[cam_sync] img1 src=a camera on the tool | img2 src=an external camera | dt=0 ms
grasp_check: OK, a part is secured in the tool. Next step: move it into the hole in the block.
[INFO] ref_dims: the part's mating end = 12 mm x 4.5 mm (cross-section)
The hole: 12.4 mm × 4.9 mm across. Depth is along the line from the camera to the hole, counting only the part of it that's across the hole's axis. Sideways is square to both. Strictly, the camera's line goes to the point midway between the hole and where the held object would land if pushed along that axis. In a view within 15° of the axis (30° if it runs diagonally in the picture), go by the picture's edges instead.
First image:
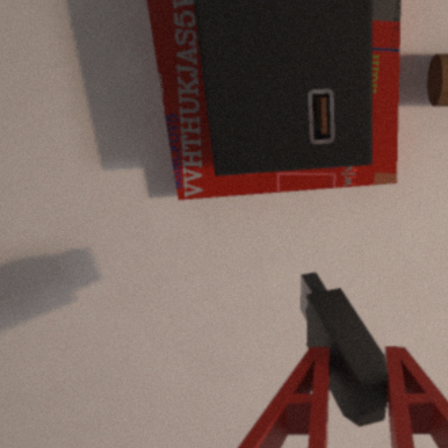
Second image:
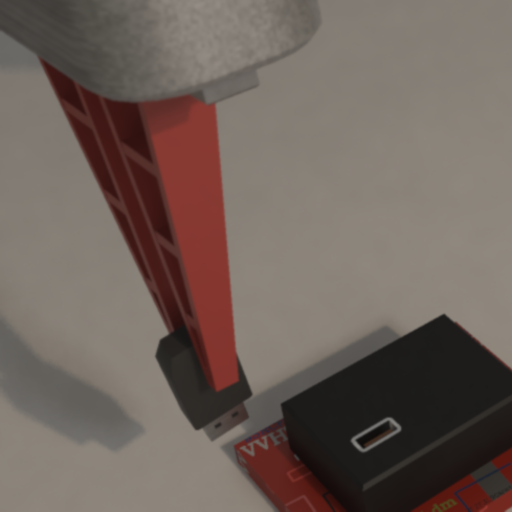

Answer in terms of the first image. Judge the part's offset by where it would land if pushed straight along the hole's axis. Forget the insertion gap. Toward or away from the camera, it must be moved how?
Toward the camera
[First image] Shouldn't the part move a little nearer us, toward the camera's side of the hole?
Yes
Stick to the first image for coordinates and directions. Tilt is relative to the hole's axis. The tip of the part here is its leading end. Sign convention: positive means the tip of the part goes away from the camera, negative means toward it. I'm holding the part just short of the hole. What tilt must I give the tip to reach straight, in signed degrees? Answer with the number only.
12.4
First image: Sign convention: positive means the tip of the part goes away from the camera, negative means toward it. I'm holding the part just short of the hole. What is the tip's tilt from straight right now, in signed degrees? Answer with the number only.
-12.4
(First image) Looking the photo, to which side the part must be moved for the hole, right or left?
Right
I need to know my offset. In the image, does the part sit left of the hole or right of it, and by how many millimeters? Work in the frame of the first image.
Left of it, 21.9 mm
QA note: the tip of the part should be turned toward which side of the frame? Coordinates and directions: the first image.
Right
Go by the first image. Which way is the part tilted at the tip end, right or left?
Left
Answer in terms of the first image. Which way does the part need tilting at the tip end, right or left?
Right
